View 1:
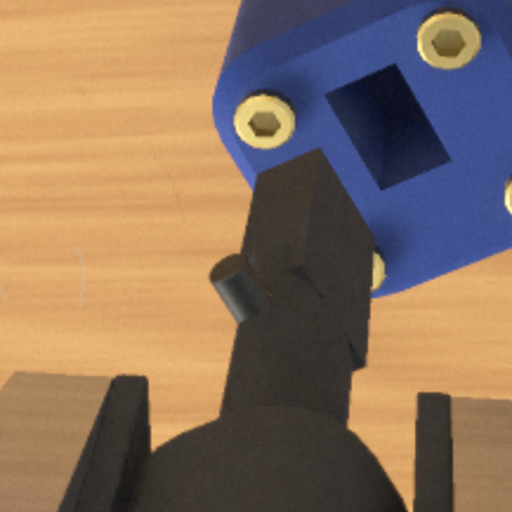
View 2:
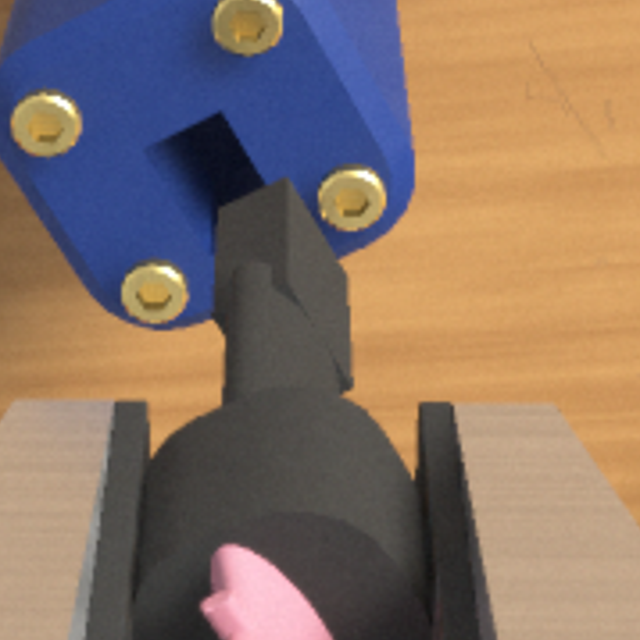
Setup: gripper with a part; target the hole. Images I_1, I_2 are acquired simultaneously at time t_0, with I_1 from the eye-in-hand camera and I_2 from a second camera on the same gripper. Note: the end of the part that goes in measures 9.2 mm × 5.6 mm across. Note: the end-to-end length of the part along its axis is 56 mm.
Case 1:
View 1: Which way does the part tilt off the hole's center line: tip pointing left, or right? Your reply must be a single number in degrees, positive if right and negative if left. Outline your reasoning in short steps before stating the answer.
Tip at x=317, y=203
30 mm back along its center line: x=279, y=473
If it were straight, that would be at x=279, y=473
The difference has a component of 0.0 px left
At about 16.75 px/mm, that's 0.0 / 16.75 = 0.0 mm
Its tail end leans asin(0.0 / 30) = 0° that way
So: 0

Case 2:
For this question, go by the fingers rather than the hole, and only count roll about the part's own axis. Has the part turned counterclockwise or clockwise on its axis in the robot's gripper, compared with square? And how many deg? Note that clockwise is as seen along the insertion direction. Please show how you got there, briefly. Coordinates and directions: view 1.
Across its tip, its midline runs from x=287, y=215 to x=346, y=190
Square in the fingers, that would run from x=283, y=201 to x=350, y=204
So it's rolled about 29° counterclockwise
So: 29° counterclockwise

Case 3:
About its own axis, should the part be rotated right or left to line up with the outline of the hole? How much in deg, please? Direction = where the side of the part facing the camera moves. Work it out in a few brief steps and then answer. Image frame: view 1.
Across its tip, its midline runs from x=287, y=215 to x=346, y=190
Matched to the hole, that would run from x=287, y=215 to x=346, y=190
So it's rolled about 0°
So: 0°

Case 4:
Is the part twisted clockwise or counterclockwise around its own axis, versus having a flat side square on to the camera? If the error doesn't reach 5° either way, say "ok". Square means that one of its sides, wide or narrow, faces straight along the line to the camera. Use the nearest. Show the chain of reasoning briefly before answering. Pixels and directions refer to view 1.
Across its tip, its midline runs from x=287, y=215 to x=346, y=190
Square to the camera, that would run from x=283, y=198 to x=350, y=208
So it's rolled about 35° counterclockwise
So: Counterclockwise

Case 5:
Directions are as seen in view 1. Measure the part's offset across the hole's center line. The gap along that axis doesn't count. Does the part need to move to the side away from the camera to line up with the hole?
No
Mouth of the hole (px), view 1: x=388, y=127
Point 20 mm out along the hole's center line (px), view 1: x=379, y=264
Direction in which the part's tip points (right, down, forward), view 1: [0.10, -0.36, 0.93]
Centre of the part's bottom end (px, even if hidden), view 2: x=283, y=239
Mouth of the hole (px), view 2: x=215, y=184
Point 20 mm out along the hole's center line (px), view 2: x=206, y=312
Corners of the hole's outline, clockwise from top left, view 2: x=141, y=149, x=221, y=110, x=287, y=219, x=209, y=256
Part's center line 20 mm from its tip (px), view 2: x=283, y=383
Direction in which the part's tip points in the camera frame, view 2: [0.04, -0.47, 0.88]
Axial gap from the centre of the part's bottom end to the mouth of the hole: 10.9 mm
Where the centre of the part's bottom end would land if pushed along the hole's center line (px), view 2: x=283, y=174
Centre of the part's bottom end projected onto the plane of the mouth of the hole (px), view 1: x=326, y=134
